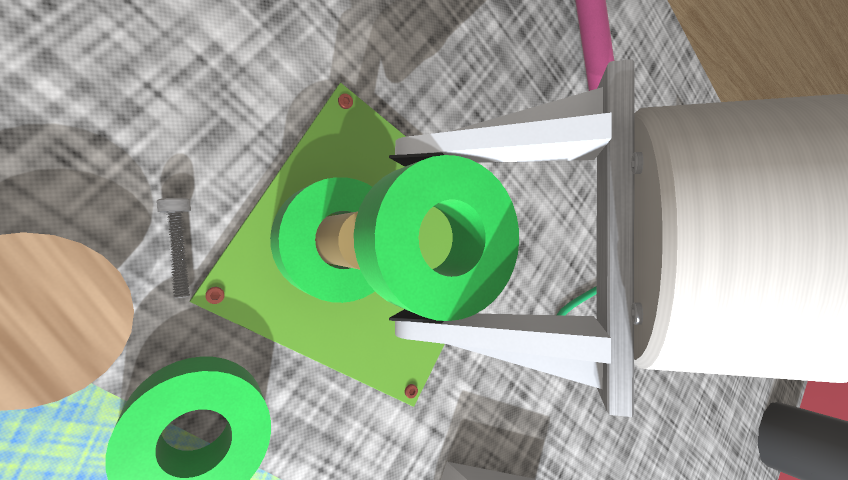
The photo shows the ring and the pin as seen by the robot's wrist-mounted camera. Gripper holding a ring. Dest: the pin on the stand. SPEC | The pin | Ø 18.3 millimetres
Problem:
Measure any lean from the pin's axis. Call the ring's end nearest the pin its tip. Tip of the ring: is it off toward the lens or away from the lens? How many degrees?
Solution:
Away from the lens, 3°

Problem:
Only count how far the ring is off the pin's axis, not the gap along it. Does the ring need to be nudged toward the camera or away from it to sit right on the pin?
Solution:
Toward it

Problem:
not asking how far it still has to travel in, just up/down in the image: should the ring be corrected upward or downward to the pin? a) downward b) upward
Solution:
a

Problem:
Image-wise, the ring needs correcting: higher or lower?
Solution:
Lower

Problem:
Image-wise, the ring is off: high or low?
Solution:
High
